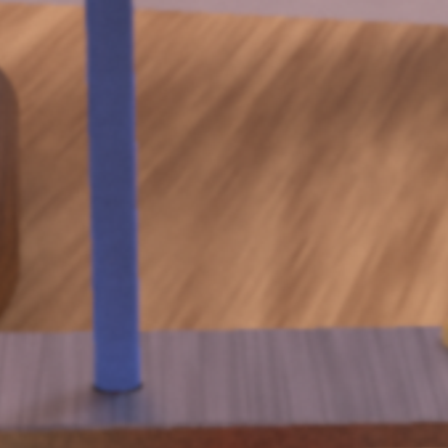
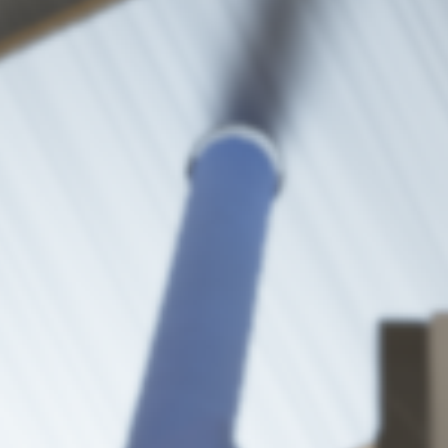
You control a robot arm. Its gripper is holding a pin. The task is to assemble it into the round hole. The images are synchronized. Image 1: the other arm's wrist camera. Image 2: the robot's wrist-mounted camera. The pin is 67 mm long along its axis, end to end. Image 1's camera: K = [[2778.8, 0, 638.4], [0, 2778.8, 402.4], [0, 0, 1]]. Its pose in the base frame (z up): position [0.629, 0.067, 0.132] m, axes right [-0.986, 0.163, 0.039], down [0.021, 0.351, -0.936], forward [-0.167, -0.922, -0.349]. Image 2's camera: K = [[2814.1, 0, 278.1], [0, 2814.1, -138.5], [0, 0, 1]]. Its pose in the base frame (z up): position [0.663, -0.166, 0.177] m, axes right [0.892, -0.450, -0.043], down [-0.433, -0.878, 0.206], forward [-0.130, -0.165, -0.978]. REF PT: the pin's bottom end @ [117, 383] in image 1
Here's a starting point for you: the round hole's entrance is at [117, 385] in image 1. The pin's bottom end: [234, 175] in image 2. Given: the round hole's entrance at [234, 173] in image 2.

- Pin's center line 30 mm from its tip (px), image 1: [111, 97]
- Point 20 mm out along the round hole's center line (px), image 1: [111, 196]
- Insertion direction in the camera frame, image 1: [-0.04, 0.94, 0.35]
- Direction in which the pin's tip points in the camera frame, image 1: [-0.04, 0.94, 0.35]
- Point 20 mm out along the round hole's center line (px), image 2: [210, 307]
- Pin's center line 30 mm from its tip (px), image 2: [190, 394]
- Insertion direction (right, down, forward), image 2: [0.04, -0.21, 0.98]
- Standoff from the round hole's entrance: 0 mm
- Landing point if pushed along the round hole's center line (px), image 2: [235, 175]
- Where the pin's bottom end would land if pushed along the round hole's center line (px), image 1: [117, 384]
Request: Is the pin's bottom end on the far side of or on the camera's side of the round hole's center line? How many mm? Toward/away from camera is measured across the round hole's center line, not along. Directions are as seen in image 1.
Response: 0 mm
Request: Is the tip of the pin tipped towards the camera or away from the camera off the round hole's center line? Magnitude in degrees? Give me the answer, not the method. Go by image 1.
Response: 0°
